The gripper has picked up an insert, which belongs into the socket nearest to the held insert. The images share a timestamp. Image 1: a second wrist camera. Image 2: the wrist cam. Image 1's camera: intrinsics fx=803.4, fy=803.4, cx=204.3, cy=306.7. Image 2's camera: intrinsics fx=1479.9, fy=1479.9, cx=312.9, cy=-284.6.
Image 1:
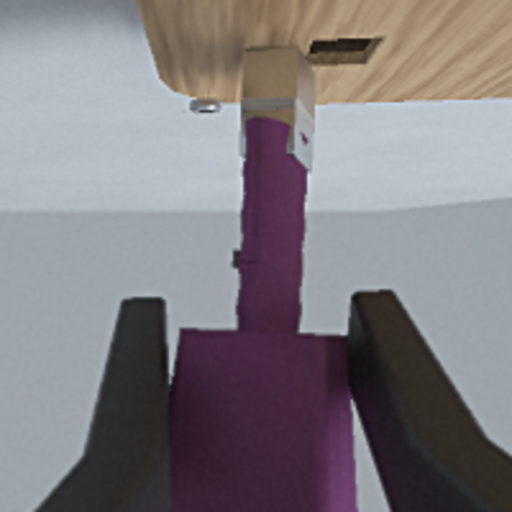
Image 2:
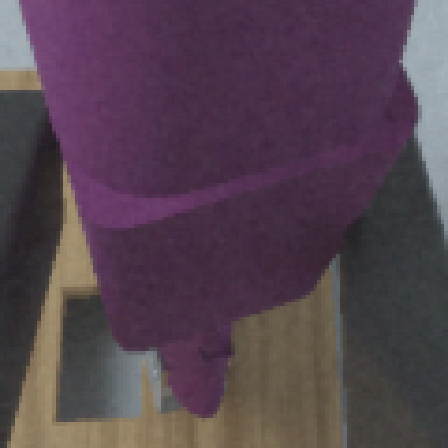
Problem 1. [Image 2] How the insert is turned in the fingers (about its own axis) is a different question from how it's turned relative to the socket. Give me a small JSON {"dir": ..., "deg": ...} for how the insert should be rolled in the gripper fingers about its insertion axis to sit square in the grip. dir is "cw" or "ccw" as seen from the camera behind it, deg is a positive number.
{"dir": "cw", "deg": 20}
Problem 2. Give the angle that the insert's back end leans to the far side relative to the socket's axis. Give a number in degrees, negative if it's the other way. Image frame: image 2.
-5
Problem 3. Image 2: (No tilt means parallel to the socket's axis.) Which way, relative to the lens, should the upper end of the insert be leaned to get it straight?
Away from the lens
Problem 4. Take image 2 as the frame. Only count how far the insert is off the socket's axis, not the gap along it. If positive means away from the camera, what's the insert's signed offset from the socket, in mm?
-1.6 mm
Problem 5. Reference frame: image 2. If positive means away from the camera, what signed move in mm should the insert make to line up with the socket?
+1.6 mm
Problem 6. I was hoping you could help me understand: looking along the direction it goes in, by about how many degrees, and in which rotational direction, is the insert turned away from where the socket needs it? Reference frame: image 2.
17° counterclockwise
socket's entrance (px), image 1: [340, 53]
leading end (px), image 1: [282, 61]
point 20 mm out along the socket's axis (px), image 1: [344, 235]
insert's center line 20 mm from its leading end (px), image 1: [273, 242]
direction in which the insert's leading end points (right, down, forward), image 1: [0.05, -1.00, 0.02]
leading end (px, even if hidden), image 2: [174, 348]
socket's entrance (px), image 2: [101, 350]
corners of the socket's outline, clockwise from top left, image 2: [63, 288], [144, 284], [140, 416], [54, 421]
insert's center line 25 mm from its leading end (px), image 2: [182, 228]
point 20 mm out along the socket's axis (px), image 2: [79, 240]
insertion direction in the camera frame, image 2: [-0.01, 0.73, 0.68]
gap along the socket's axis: 0.8 mm
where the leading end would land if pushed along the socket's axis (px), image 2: [175, 352]
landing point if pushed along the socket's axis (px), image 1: [281, 54]
